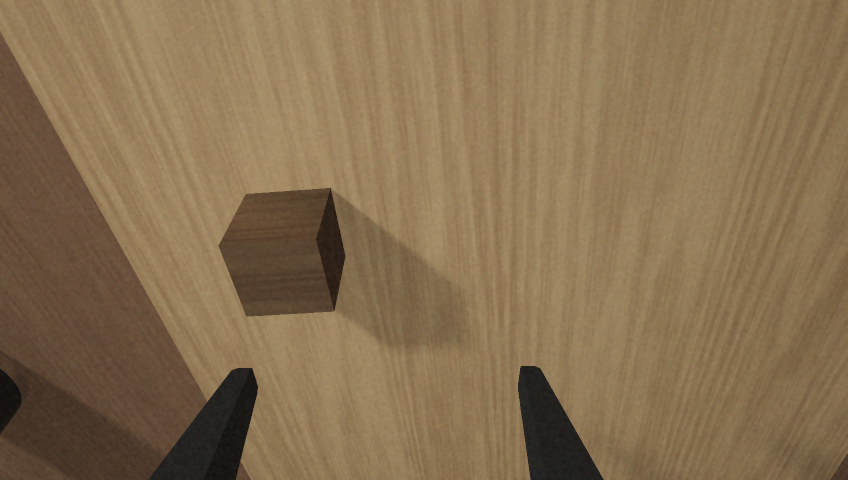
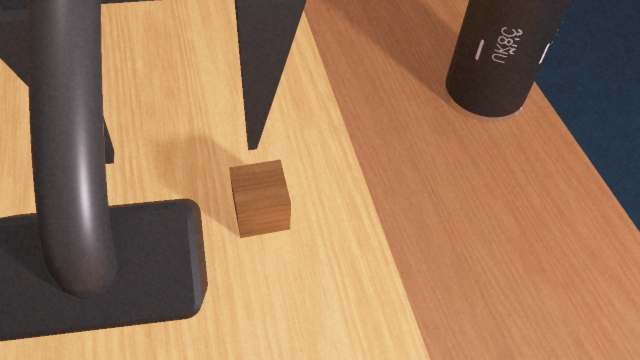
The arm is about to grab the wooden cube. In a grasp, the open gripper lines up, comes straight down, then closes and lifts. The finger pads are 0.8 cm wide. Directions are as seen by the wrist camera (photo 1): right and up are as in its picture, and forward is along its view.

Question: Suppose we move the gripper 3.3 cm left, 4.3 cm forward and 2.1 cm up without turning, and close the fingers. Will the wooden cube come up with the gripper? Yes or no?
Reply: Yes

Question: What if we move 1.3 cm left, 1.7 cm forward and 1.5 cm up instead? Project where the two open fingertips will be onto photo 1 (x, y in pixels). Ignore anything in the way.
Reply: (223, 303) and (455, 302)

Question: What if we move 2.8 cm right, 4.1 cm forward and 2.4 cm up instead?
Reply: (391, 262) and (588, 261)
